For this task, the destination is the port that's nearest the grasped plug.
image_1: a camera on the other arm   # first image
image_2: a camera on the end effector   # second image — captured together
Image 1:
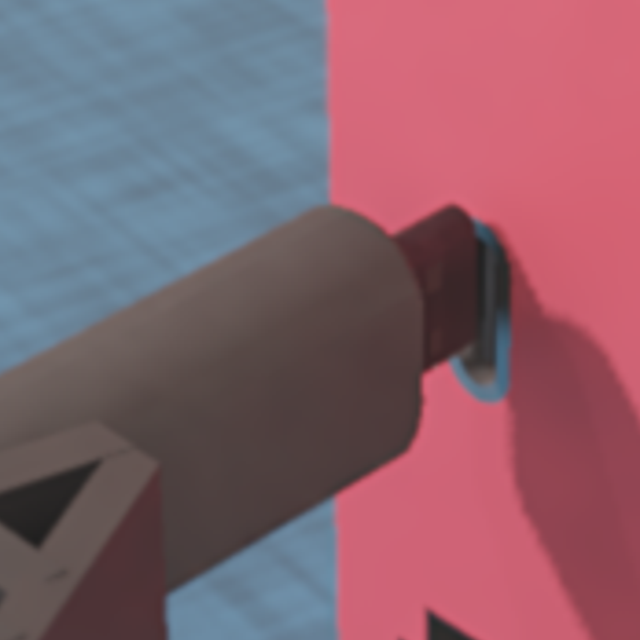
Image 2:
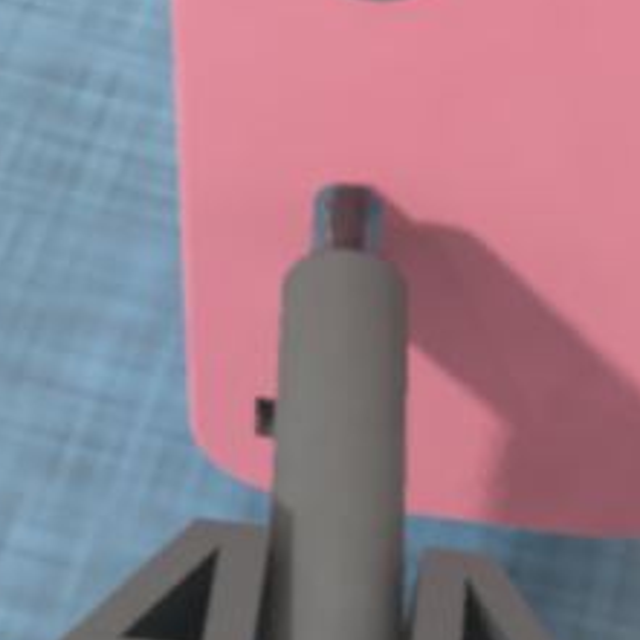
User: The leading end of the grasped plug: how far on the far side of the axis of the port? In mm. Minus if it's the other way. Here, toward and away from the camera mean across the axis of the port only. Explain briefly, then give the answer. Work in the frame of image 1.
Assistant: Image 1: tip at (461, 275), port at (478, 310)
Image 2: tip at (346, 222), port at (345, 230)
Let g be the gap along the axis, d the offset away from image 1's camera, and s the offset downward in image 1
s ≈ -1.9 mm
In image 1 it looks 0.0 mm out along the axis: 0.81 g + 0.59 d = 0.0
In image 2 it looks 0.0 mm across the axis (right is positive): -0.75 d + 0.66 s = 0.0
Solving: g = 1.2 mm, d = -1.7 mm
Final answer: -1.7

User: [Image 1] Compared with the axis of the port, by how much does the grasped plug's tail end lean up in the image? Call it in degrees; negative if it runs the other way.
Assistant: -3

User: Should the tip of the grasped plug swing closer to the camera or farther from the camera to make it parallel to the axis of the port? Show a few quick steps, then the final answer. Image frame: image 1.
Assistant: Tip at (461, 275)
20 mm back along its center line: (172, 438)
If it were straight, that would be at (149, 423)
The difference has a component of 13.3 px closer to the camera
At about 10.87 px/mm, that's 13.3 / 10.87 = 1.2 mm
Its tail end leans asin(1.2 / 20) = 3° that way, so its tip points farther from the camera
Final answer: Closer
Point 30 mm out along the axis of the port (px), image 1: (3, 539)
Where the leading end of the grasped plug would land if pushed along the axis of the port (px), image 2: (348, 208)
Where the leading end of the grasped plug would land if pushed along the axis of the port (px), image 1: (479, 267)

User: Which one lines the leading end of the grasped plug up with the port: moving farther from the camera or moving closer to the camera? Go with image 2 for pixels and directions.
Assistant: Farther

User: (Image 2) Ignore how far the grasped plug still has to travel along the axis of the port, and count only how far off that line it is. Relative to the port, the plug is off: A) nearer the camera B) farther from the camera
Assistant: A
